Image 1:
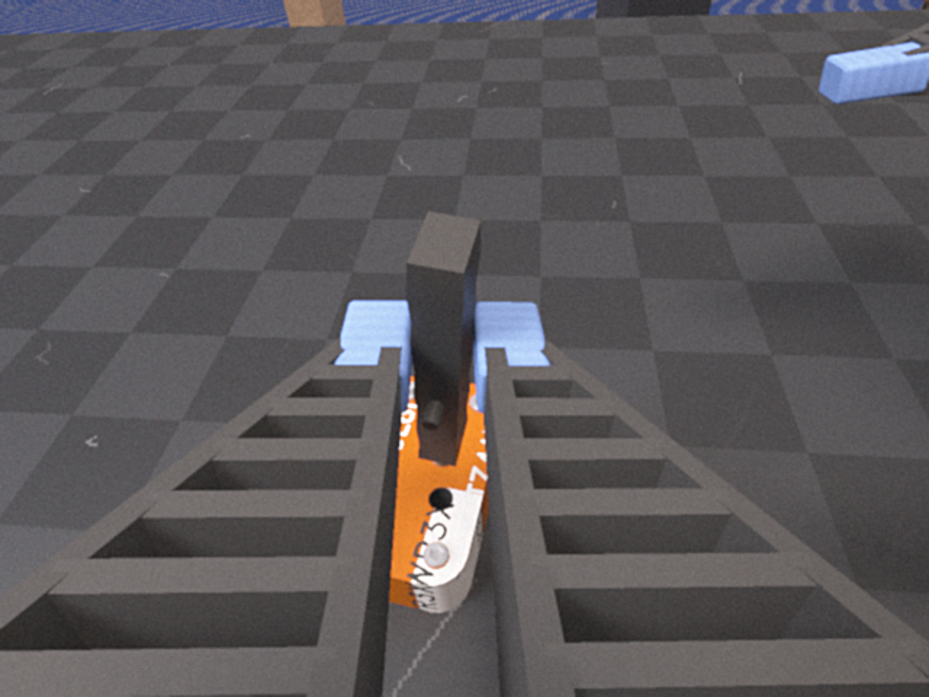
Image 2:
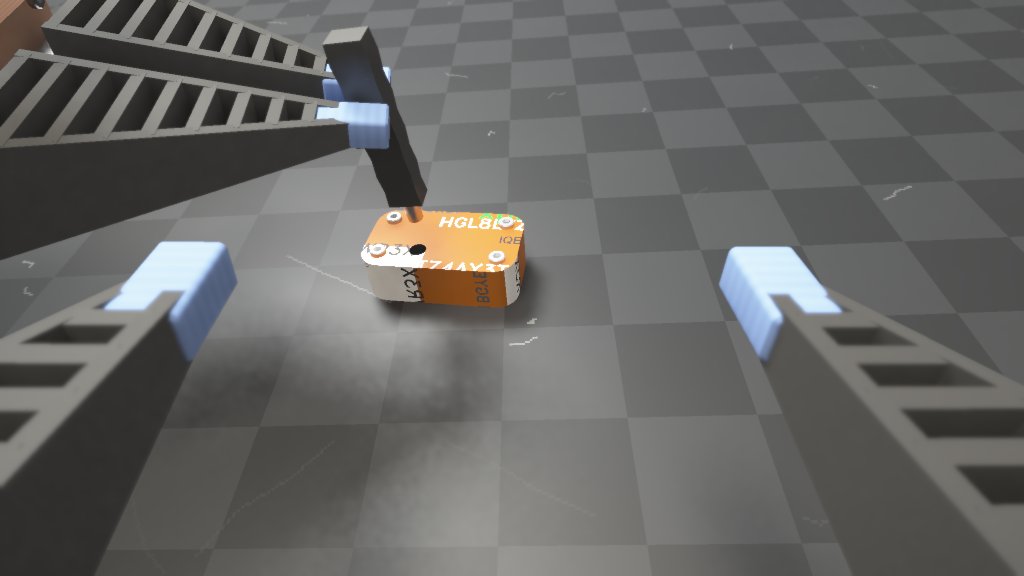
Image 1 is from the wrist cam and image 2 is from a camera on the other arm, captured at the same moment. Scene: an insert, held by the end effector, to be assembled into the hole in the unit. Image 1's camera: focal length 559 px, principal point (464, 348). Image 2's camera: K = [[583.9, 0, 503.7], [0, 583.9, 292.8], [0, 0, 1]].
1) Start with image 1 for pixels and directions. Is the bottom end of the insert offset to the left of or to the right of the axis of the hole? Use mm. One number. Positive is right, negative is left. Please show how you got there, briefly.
Bottom at (443, 456), hole at (440, 498)
Gap along the axis ≈ 12.6 mm
Pushed straight in, it lands at (448, 490)
Its miss has a component of 8.8 px right
Scale that way ≈ 4.97 px/mm
Offset = 8.8 / 4.97 = 1.8 mm
Answer: 1.8
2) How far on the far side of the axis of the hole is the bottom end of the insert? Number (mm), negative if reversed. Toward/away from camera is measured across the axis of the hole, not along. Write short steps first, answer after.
Image 1: bottom at (443, 456), hole at (440, 498)
Image 2: bottom at (416, 217), hole at (417, 249)
Let g be the gap along the axis, d the offset away from image 1's camera, and s the offset to the right in image 1
s ≈ 1.8 mm
In image 1 it looks 7.3 mm out along the axis: 0.48 g + 0.88 d - 0.01 s = 7.3
In image 2 it looks 8.8 mm out along the axis: 0.79 g - 0.62 s = 8.8
Solving: g = 12.6 mm, d = 1.5 mm
Answer: 1.5
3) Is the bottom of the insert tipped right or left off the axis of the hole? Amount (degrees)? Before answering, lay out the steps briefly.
Bottom at (443, 456)
50 mm back along its center line: (444, 261)
If it were straight, that would be at (410, 232)
The difference has a component of 28.5 px right
At about 8.46 px/mm, that's 28.5 / 8.46 = 3.4 mm
Its tail end leans asin(3.4 / 50) = 4° that way, so its bottom points left
Answer: left, 4°
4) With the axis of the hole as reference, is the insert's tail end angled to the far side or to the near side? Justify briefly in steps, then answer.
Bottom at (443, 456)
50 mm back along its center line: (444, 261)
If it were straight, that would be at (410, 232)
The difference has a component of 30.5 px to the near side
At about 5.08 px/mm, that's 30.5 / 5.08 = 6.0 mm
Its tail end leans asin(6.0 / 50) = 7° that way, so its bottom points to the far side
Answer: near side
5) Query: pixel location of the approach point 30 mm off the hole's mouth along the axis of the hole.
(425, 407)
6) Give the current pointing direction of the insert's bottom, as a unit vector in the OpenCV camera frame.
[-0.03, 0.60, 0.80]
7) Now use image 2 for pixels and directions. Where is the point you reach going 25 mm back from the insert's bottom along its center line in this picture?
(387, 144)
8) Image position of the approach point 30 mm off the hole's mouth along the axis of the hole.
(397, 161)
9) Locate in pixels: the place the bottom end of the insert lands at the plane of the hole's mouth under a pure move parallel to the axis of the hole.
(423, 252)
